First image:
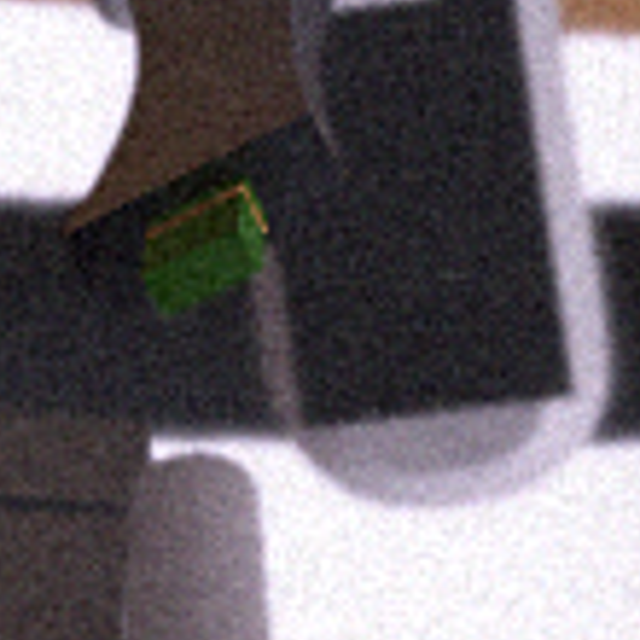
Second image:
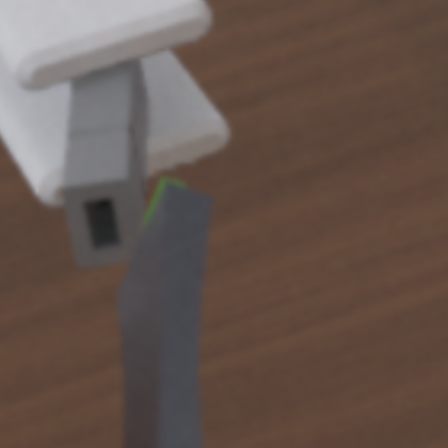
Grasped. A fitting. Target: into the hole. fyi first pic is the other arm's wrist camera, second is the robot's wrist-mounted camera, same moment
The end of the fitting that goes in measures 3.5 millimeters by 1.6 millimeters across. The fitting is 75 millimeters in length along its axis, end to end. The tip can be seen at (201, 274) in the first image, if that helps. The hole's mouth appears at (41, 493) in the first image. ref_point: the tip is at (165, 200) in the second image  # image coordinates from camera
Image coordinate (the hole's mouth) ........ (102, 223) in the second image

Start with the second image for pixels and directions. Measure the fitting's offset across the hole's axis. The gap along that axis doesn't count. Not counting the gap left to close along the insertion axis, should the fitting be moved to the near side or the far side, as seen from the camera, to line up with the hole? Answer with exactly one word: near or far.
far

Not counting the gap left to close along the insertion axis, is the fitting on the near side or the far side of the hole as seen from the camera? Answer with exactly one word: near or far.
near

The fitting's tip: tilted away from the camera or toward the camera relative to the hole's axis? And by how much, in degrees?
0°

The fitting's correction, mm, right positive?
-4 mm

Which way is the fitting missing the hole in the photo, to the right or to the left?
It's missing it to the right.

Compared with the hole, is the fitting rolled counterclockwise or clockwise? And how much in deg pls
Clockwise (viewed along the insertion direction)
clockwise, 30°

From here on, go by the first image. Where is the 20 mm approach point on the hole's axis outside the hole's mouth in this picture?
(83, 287)

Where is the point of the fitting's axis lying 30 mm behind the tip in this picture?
(231, 29)

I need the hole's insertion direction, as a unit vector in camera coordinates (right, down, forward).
[-0.08, 0.07, -0.99]

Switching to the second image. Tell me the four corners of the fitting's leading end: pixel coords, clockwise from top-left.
(163, 175), (185, 182), (167, 224), (145, 217)

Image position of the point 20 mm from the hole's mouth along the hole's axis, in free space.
(91, 388)

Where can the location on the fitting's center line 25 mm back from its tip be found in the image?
(160, 418)

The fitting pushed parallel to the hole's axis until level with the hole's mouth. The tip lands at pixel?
(166, 159)

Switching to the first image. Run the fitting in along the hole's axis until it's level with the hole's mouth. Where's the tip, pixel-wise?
(193, 331)

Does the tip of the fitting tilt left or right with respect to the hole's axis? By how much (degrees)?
0°
